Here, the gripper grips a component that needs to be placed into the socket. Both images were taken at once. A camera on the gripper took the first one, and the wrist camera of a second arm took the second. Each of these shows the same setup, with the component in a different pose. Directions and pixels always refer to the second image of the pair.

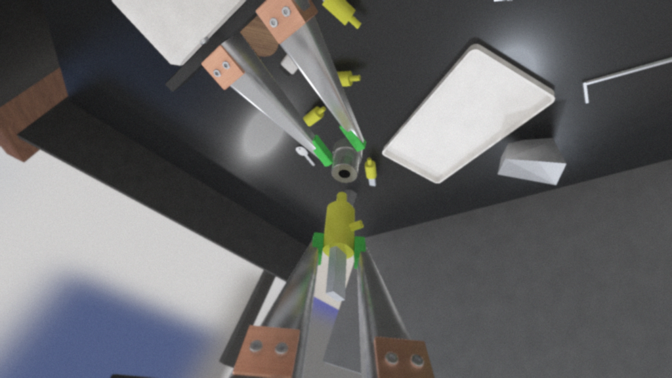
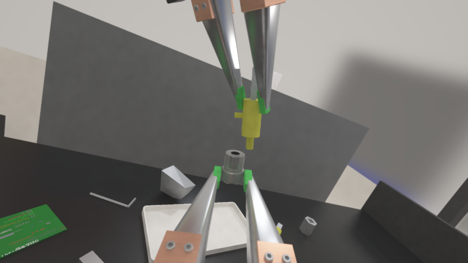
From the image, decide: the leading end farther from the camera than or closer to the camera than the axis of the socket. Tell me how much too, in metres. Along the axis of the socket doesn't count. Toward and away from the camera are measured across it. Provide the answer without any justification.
0.0162 m farther
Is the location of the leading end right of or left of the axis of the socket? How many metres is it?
0.0115 m right
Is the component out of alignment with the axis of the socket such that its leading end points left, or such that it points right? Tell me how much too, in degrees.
4° right

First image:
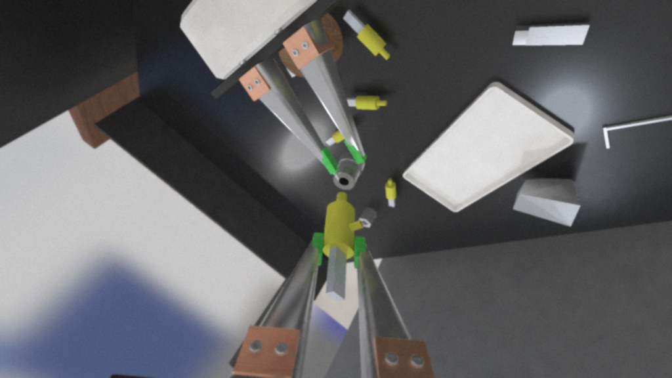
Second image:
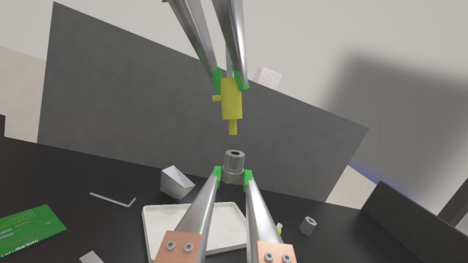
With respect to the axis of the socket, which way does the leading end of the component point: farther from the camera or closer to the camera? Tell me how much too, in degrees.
9° closer
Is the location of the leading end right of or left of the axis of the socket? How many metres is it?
0.0038 m left
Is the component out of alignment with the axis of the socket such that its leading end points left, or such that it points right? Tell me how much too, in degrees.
10° right

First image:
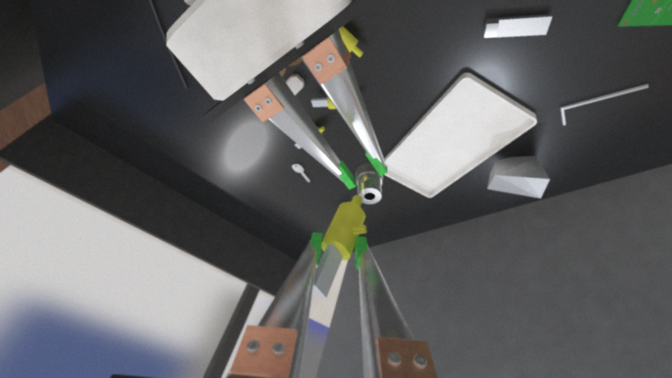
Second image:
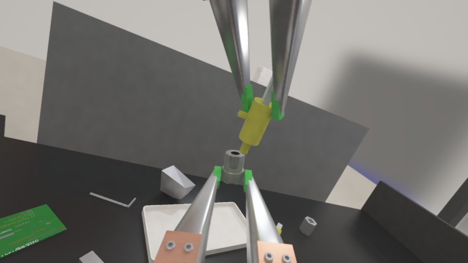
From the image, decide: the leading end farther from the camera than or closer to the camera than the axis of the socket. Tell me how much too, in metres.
0.0051 m closer
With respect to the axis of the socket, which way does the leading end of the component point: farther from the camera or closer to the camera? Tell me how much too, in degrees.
10° farther
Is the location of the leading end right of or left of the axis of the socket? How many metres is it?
0.0062 m right
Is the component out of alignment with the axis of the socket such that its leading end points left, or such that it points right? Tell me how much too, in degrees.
13° left
